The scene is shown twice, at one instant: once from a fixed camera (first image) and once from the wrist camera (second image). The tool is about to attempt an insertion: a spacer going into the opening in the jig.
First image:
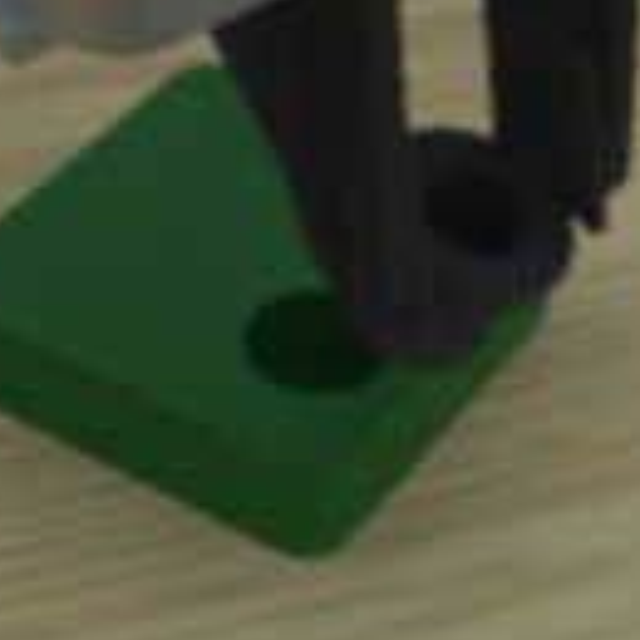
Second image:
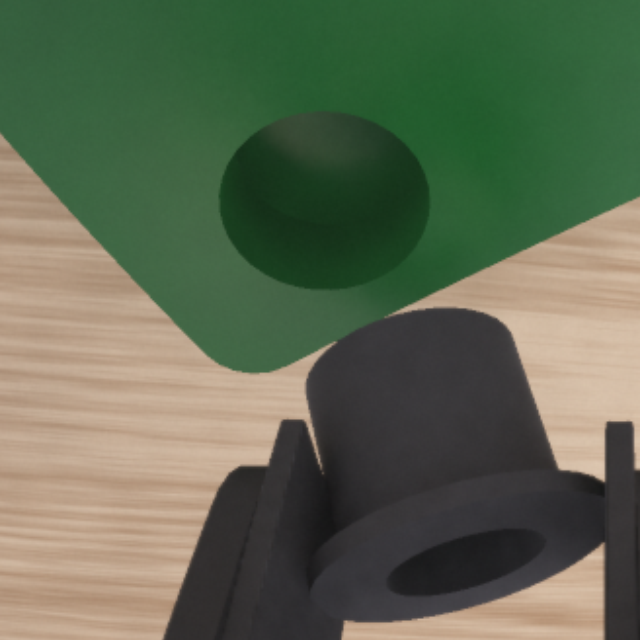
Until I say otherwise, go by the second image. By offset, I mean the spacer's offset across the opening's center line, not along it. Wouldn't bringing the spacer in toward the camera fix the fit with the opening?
Yes
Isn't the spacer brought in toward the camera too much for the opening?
No
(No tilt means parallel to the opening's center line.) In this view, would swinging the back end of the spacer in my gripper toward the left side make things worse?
No
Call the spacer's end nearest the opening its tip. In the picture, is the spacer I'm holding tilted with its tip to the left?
Yes
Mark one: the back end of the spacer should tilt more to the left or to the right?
left
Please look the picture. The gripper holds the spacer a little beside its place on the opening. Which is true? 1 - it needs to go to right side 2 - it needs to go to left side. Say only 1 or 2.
2
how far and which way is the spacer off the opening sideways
9.2 mm right
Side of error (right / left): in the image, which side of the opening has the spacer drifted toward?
Right
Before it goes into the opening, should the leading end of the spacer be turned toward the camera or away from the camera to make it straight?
away
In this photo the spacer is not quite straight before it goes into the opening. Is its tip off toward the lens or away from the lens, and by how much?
Toward the lens, 16°
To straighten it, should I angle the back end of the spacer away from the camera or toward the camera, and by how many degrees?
Toward the camera, 16 degrees
